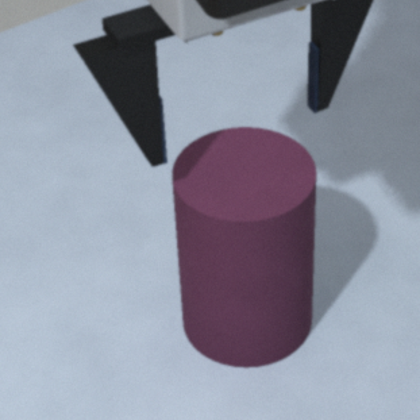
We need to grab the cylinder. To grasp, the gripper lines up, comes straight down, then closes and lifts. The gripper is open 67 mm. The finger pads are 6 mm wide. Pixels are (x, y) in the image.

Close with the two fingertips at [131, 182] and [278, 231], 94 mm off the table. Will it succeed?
No
